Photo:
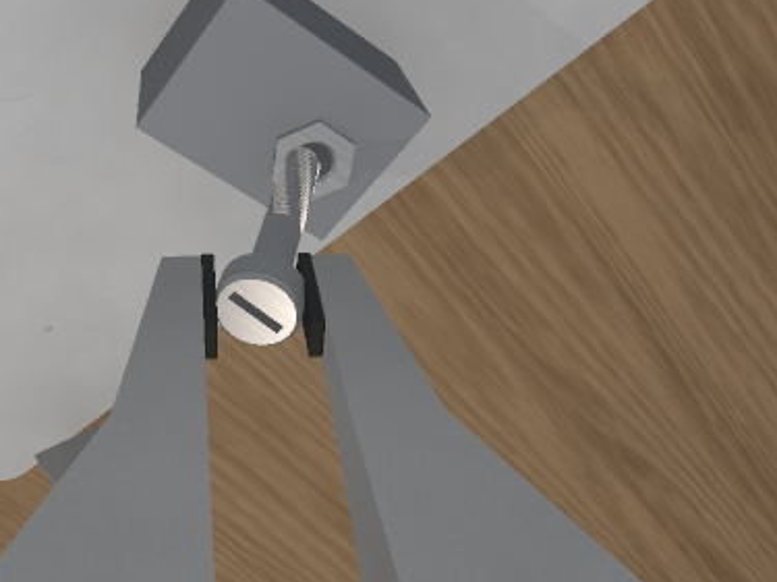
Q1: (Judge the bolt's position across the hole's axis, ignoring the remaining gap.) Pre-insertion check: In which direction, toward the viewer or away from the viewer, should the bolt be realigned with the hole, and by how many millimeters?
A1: Away from the viewer, 2.3 mm
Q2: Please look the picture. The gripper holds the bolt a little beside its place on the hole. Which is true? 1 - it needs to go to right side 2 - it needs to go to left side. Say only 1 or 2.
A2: 1
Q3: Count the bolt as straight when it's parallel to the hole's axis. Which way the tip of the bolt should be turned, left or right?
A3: It should be turned to the left.
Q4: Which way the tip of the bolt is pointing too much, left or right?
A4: It points too much to the right.
